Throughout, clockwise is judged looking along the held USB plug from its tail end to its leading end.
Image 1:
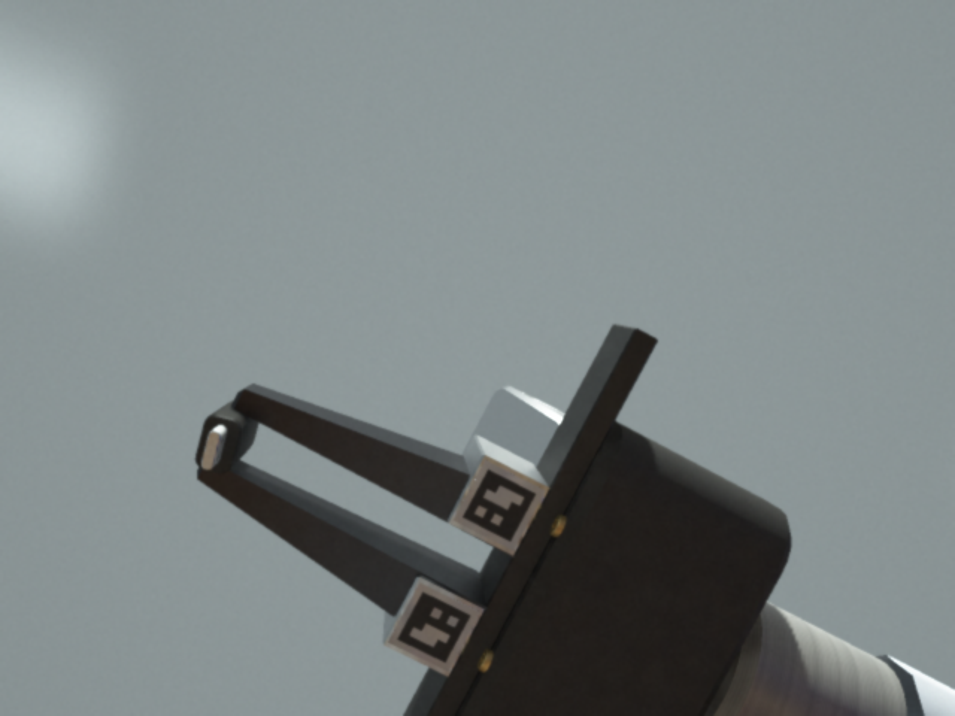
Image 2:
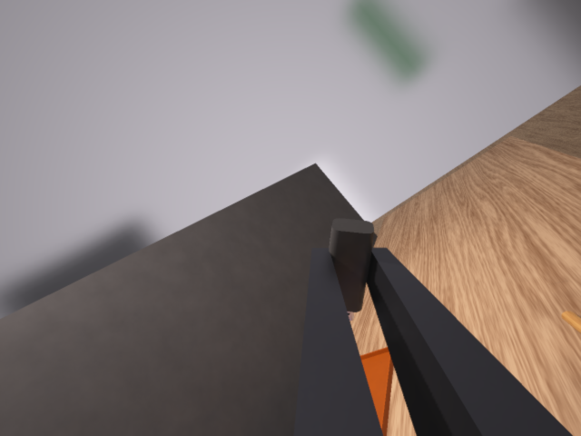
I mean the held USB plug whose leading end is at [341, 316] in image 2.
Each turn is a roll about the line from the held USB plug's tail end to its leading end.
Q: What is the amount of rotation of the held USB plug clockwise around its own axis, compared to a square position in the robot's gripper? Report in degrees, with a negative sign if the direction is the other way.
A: 13
